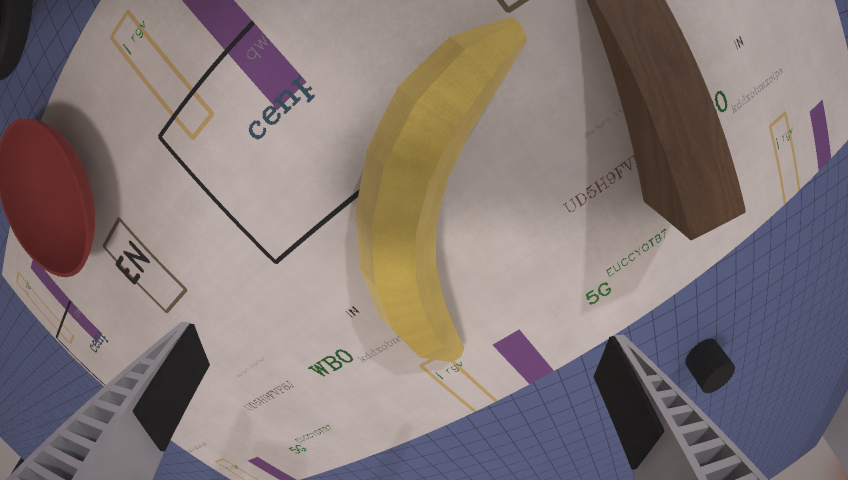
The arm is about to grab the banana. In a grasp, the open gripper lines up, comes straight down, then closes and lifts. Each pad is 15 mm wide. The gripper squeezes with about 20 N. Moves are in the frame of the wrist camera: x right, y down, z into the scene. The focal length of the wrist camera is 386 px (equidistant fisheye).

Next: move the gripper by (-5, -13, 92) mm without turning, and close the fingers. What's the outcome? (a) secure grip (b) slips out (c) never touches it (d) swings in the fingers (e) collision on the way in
a

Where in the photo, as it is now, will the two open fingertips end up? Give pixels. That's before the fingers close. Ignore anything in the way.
(291, 270) and (509, 276)

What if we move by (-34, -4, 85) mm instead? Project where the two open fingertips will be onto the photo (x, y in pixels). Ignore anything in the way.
(234, 288) and (451, 297)

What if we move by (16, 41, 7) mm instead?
(279, 467) and (619, 461)

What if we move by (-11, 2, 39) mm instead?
(232, 322) and (525, 333)
